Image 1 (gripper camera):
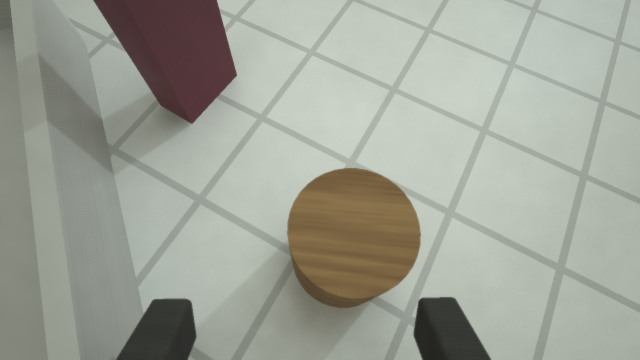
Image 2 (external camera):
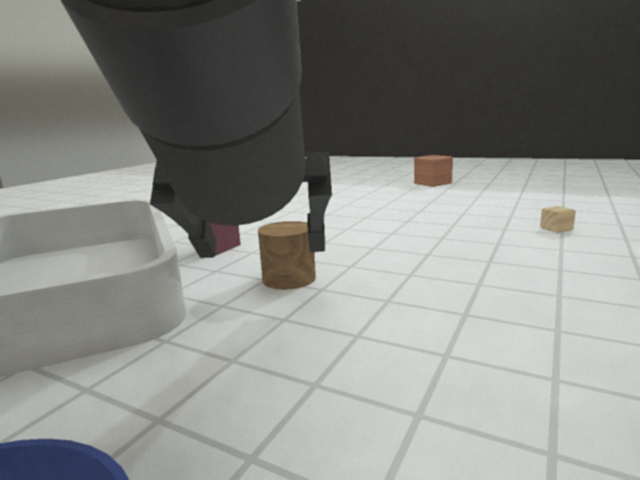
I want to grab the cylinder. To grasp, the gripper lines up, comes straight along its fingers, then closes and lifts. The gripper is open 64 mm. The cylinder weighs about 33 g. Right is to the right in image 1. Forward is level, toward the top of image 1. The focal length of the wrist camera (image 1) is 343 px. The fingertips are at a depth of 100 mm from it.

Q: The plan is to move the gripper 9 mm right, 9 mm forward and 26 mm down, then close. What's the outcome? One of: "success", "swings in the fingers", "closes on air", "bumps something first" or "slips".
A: slips

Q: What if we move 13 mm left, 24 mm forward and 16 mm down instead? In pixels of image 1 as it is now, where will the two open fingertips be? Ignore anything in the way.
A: [181, 247] and [360, 247]
